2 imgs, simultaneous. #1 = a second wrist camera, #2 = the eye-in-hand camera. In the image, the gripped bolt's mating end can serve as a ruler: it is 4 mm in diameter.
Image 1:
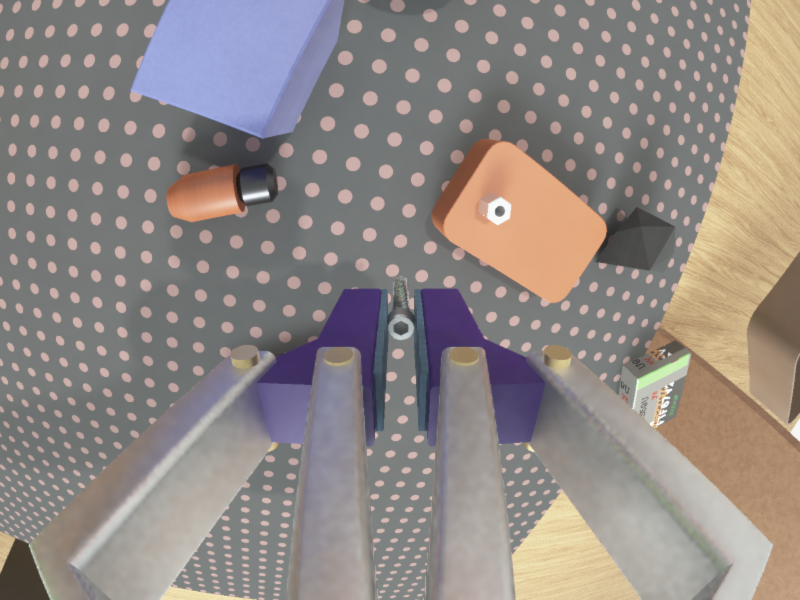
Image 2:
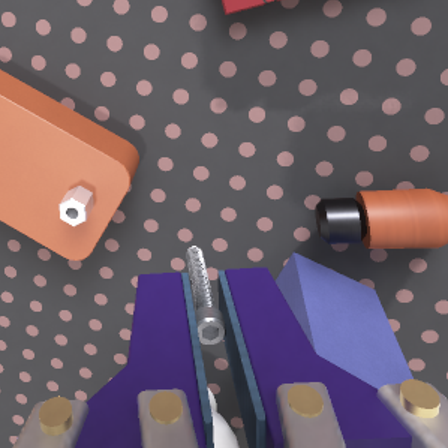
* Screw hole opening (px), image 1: (499, 211)
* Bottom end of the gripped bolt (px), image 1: (401, 282)
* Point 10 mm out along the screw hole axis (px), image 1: (511, 217)
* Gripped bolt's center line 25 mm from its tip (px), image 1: (401, 327)
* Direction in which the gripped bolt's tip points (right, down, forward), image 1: [0.00, -0.42, 0.91]
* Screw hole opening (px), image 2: (72, 213)
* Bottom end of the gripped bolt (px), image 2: (194, 253)
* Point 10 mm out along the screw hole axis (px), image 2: (62, 229)
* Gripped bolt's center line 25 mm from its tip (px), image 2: (210, 331)
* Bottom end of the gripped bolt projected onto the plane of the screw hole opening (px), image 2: (201, 186)
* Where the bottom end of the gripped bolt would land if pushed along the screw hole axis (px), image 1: (382, 244)
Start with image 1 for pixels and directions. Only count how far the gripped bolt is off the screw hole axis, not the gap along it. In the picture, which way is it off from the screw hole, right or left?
left
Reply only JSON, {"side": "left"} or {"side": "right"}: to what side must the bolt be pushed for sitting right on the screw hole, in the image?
{"side": "right"}
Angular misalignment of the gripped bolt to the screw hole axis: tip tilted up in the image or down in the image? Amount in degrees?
0°
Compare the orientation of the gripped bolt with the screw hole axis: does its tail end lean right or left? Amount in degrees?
Left, 10°
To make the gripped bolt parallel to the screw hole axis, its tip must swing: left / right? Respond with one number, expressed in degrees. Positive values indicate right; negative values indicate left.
-10
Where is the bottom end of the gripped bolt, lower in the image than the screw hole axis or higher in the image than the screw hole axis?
Lower
